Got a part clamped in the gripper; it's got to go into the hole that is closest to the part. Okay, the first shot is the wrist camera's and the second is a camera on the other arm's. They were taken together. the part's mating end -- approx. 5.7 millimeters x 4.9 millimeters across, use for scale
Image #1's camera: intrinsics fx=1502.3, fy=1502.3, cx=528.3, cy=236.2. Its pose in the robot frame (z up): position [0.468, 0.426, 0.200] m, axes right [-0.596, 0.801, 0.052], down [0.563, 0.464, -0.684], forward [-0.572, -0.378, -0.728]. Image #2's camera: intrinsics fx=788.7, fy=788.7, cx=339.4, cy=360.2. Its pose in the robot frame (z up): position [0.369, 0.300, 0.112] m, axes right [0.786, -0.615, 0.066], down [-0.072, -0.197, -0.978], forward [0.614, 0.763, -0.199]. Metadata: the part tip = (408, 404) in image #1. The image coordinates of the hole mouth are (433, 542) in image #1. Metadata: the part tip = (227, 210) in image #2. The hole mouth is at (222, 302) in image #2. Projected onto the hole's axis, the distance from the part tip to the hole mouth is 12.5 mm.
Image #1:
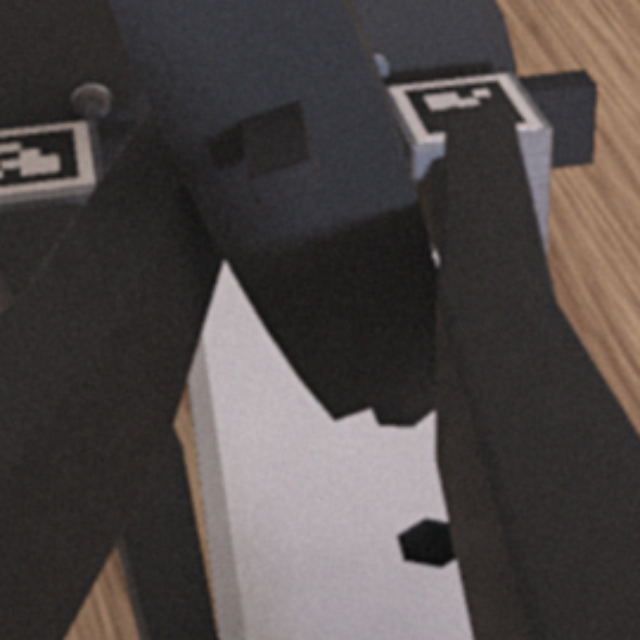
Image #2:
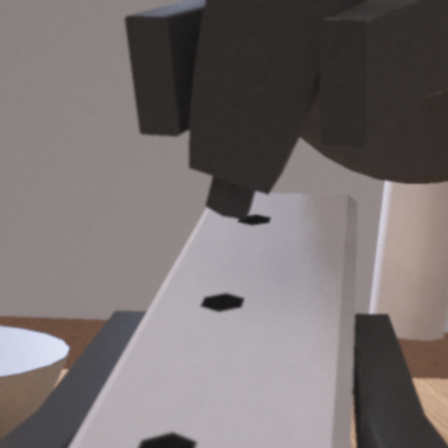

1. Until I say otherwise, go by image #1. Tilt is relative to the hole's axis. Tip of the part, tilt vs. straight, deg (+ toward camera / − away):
-5°

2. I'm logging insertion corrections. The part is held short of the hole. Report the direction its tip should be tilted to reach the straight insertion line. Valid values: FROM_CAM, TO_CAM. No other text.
TO_CAM

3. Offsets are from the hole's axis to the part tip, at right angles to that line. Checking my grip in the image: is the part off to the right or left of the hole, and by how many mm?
Left, 1.6 mm

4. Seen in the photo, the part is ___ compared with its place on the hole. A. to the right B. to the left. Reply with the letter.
B

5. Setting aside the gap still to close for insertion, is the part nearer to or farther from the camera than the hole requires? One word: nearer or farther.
farther

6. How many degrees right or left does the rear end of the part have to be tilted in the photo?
16° right.

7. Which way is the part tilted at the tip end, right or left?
Right
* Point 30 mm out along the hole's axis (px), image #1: (426, 200)
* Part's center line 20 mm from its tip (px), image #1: (316, 185)
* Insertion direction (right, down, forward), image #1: [-0.02, 0.87, 0.49]
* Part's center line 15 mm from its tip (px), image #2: (260, 83)
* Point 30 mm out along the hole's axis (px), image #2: (208, 50)
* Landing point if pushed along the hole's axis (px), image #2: (232, 306)
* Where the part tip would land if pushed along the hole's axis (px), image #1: (412, 535)
